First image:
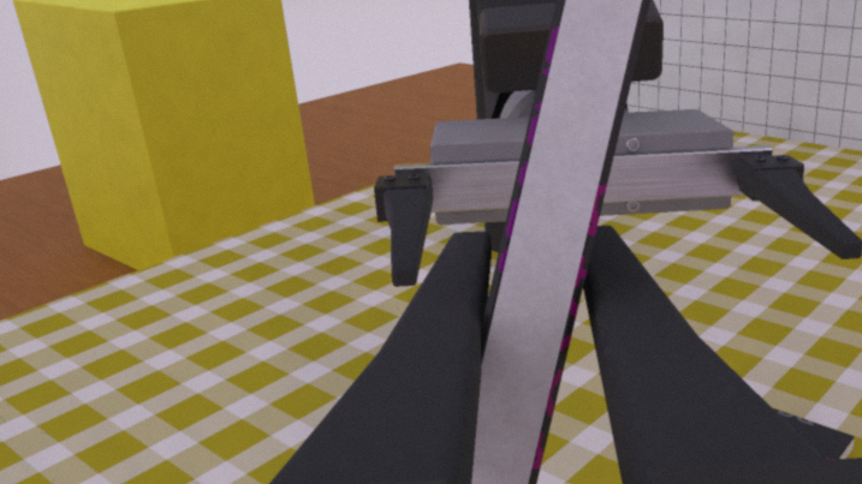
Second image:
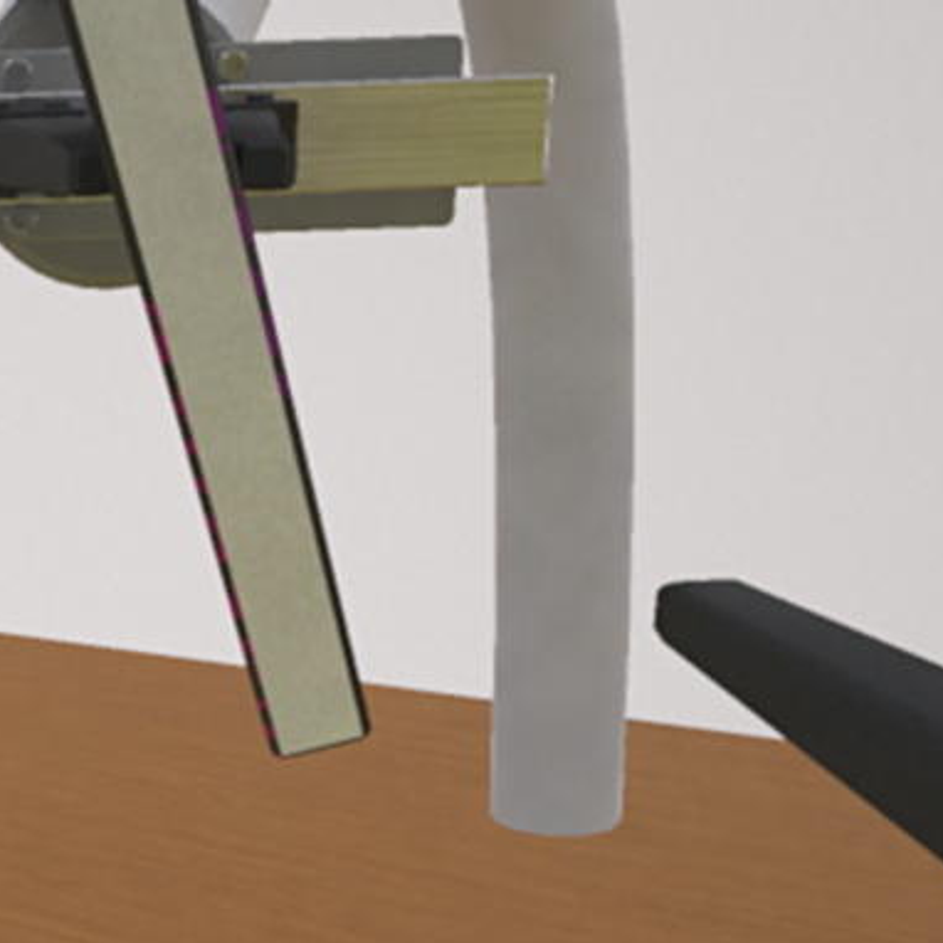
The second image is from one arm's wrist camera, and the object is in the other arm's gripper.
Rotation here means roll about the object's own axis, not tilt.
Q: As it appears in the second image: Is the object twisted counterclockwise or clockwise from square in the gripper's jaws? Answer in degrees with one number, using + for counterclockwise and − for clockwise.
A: 16
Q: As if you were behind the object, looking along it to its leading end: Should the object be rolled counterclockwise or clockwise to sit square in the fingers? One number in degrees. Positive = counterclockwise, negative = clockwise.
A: 16
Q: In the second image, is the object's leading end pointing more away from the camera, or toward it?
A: Toward
